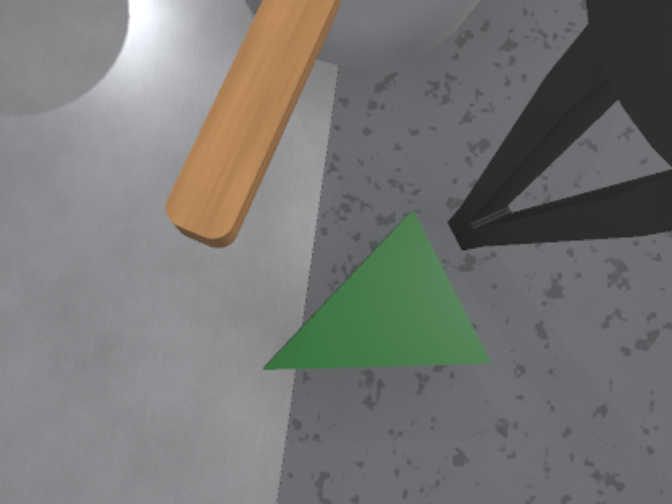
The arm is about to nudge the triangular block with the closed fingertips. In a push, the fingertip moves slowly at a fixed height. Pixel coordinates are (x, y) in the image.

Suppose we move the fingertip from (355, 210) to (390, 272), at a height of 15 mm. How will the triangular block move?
It slides, and turns clockwise by about 25° (seen from above).
